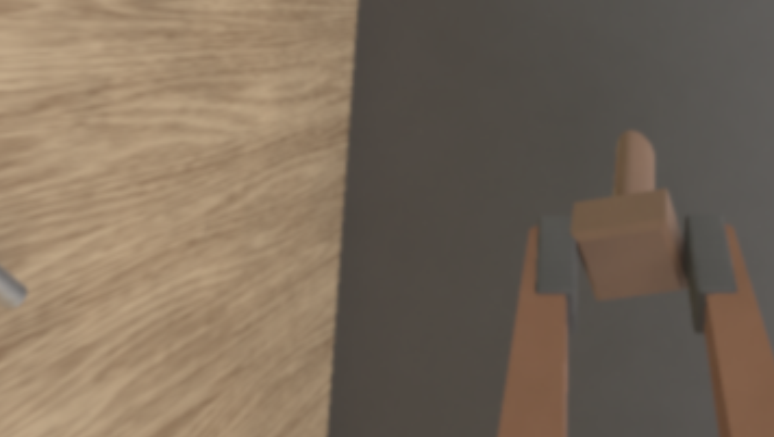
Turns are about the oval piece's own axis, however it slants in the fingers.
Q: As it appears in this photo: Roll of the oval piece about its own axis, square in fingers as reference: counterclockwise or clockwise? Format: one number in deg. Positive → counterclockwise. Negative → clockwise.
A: 15
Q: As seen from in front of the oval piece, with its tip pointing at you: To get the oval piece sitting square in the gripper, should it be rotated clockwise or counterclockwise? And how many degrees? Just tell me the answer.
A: counterclockwise, 15°
